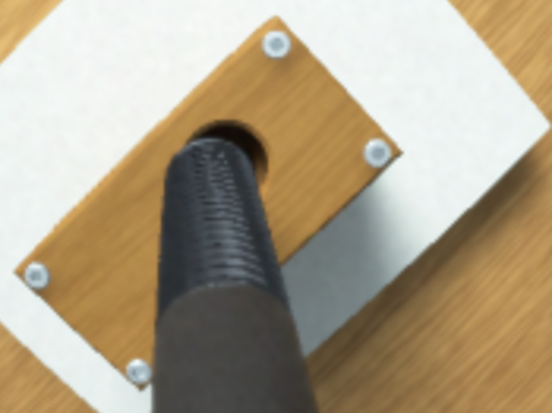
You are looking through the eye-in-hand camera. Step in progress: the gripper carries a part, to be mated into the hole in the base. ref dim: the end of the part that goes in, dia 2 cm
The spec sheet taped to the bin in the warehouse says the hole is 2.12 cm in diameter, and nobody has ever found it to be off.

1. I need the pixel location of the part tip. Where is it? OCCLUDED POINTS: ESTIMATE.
[210, 180]
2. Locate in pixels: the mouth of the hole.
[226, 166]
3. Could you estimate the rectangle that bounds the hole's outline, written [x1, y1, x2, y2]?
[185, 125, 268, 206]
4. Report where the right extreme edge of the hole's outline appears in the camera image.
[268, 165]
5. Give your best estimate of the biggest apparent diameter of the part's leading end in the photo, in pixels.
84
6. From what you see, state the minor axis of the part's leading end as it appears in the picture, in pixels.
78
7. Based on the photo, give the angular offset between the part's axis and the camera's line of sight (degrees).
20.8
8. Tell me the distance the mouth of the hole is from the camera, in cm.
17.9 cm
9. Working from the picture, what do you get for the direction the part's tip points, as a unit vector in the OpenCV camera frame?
[-0.14, -0.28, 0.95]
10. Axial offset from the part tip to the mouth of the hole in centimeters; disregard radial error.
Hard to tell from nearly end-on: about 1.90 to 3.80 cm. A side view would settle it.
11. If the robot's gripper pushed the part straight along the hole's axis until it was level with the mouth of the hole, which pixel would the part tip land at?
[213, 160]
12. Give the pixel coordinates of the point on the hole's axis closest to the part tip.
[226, 187]
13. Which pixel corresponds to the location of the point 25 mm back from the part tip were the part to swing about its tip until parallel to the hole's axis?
[206, 206]
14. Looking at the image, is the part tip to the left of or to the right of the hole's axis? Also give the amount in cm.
0.35 cm left
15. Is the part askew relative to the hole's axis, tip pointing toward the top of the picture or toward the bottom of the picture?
Up
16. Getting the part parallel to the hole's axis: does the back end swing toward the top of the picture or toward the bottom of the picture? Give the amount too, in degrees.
9.8° up
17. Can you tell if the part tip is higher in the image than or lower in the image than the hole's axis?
Higher
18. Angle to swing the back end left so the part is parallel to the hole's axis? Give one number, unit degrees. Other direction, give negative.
3.1
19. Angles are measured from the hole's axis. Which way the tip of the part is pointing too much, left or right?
It points too much to the left.
